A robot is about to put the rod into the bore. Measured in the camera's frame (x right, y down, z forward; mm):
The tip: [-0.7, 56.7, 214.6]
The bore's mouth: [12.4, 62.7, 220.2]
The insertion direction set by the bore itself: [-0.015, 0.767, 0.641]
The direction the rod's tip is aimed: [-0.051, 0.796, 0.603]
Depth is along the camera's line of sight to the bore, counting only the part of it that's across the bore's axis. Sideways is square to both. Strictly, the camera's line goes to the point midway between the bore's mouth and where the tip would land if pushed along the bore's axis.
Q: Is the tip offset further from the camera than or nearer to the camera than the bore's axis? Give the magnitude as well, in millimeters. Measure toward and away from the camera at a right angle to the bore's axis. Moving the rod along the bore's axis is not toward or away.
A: nearer, 1.3 mm

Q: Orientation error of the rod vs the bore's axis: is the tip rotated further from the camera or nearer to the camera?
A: nearer

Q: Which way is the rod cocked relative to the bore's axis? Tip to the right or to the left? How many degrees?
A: left, 2 degrees

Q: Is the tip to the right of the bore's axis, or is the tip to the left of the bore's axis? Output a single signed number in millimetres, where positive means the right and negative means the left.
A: -13.1
